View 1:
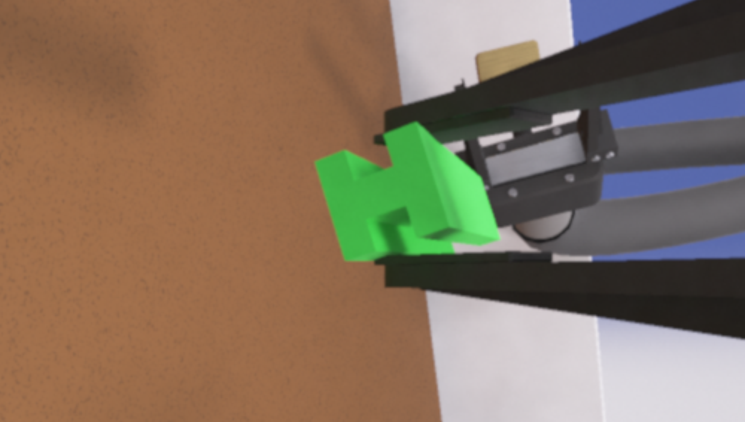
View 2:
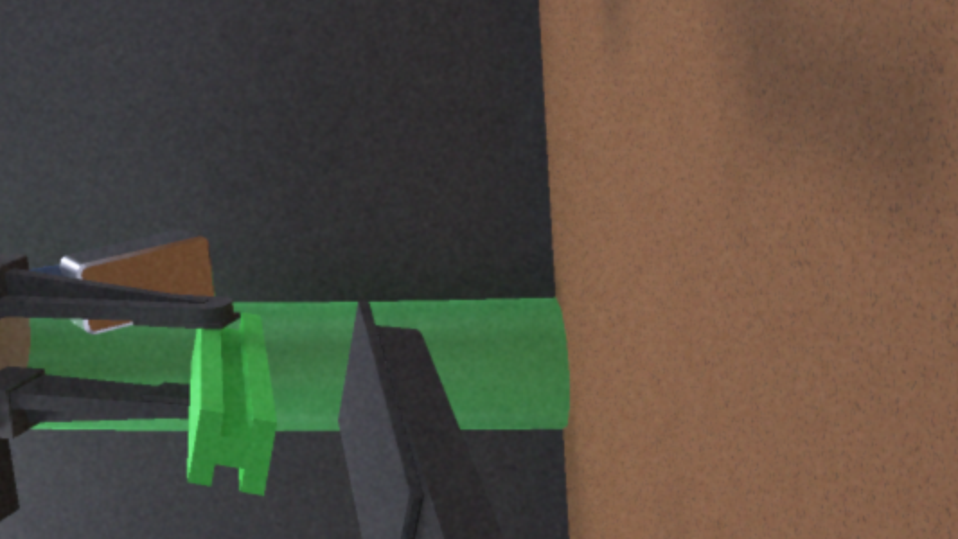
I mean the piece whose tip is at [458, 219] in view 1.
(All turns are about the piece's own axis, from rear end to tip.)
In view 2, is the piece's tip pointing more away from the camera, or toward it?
Toward
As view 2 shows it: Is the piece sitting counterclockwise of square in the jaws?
No
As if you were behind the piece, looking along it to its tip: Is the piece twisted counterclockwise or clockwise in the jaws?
Counterclockwise
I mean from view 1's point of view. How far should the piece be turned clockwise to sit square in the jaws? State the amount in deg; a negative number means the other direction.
17
